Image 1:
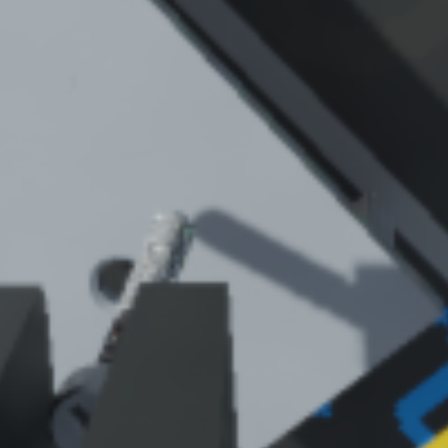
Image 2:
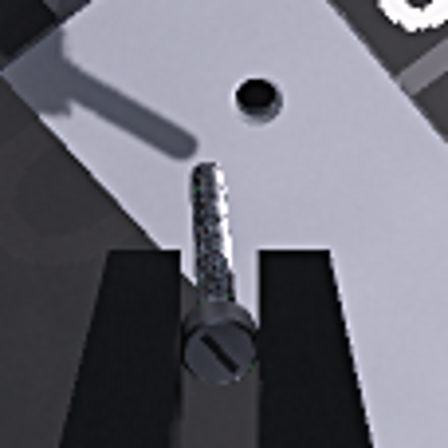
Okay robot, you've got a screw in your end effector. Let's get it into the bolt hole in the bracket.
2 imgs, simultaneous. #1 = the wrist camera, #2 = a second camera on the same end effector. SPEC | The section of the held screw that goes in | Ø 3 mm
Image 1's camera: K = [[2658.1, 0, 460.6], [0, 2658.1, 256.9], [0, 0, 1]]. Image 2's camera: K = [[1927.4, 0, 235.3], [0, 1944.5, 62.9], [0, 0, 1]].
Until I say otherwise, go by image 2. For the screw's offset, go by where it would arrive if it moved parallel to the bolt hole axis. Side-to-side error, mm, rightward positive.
-4 mm
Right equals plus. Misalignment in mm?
-4 mm
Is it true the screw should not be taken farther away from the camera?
Yes
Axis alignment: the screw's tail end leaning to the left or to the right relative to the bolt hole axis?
right
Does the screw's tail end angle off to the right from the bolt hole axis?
yes
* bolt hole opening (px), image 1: [122, 285]
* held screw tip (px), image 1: [173, 228]
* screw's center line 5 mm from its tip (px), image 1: [160, 261]
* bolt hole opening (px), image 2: [256, 100]
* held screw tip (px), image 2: [206, 176]
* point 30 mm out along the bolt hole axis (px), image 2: [260, 279]
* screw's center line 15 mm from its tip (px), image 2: [213, 265]
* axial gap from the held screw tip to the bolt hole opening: 3 mm
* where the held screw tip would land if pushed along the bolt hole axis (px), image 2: [207, 159]
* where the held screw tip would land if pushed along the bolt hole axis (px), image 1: [178, 209]
